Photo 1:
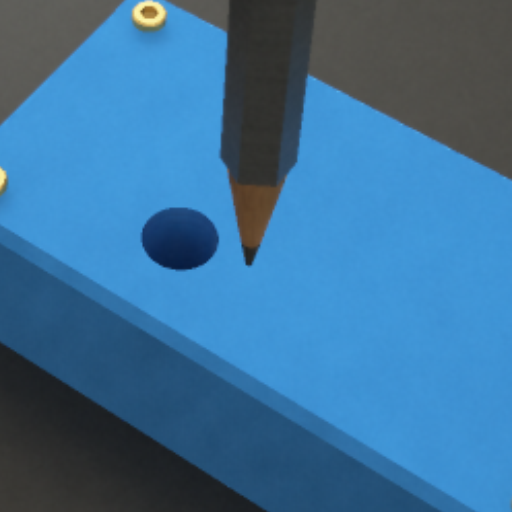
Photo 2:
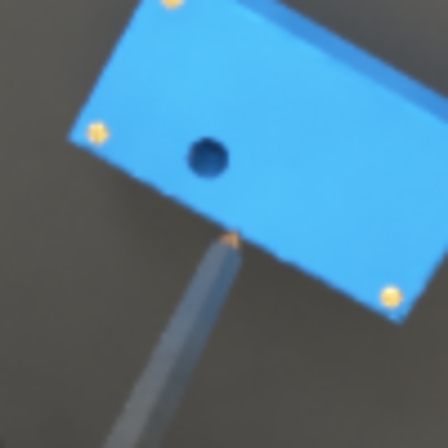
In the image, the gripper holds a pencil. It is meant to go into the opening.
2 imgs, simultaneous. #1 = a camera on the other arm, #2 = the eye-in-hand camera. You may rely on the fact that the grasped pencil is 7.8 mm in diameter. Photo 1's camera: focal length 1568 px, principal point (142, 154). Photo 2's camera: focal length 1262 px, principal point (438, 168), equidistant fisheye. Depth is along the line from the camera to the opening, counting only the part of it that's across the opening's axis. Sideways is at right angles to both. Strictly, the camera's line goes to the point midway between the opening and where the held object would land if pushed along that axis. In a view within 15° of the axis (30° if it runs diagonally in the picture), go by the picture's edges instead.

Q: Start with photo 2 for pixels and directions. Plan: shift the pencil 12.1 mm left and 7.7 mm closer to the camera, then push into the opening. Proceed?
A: No. Tilt the pencil's back end 2° right, pivoting on its leading end. Then make that move, and guide it straight in.

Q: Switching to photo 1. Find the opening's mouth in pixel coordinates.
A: (180, 238)

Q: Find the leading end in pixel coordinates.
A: (248, 263)

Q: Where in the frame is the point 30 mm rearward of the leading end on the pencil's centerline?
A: (265, 80)

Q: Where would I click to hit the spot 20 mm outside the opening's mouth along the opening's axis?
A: (188, 135)

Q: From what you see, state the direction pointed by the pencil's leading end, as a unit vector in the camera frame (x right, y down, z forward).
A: [0.00, 0.64, 0.77]

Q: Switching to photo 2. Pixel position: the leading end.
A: (237, 230)

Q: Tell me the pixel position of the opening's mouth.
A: (207, 158)

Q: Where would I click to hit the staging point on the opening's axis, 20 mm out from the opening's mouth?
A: (193, 185)

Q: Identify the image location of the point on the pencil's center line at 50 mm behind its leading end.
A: (193, 319)

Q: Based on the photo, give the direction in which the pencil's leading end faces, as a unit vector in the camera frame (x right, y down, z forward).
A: [0.00, -0.27, 0.96]

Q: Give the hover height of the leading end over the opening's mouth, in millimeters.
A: 13.2 mm

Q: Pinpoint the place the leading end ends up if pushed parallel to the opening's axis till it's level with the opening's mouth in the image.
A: (244, 210)

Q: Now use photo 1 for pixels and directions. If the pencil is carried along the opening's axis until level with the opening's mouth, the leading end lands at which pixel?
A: (239, 326)

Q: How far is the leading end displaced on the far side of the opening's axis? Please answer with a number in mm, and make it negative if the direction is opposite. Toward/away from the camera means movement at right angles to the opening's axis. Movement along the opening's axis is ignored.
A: -11.7
